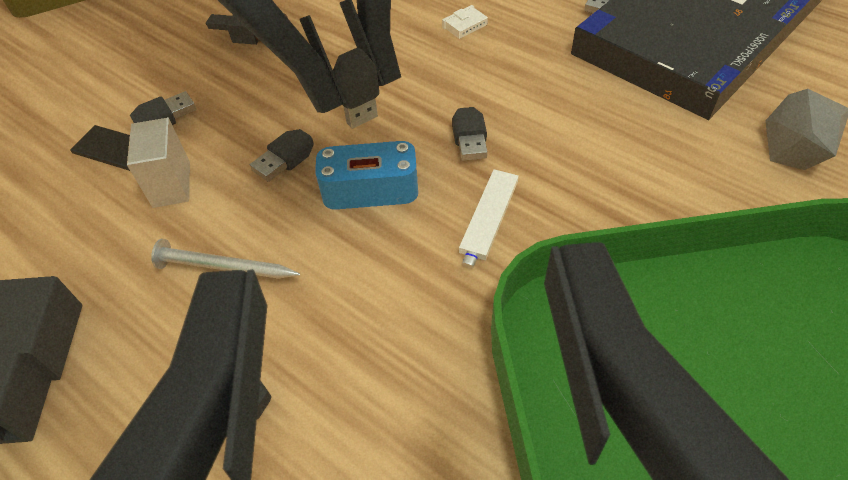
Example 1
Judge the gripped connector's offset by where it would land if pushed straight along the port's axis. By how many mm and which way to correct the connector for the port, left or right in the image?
2.2 mm left
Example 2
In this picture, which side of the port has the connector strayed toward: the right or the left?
It has strayed toward the right.
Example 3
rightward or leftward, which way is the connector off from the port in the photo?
rightward
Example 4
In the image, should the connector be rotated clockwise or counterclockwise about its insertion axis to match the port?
clockwise
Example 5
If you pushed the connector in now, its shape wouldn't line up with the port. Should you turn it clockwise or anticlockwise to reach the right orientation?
Turn it clockwise.
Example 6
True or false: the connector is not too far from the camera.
True
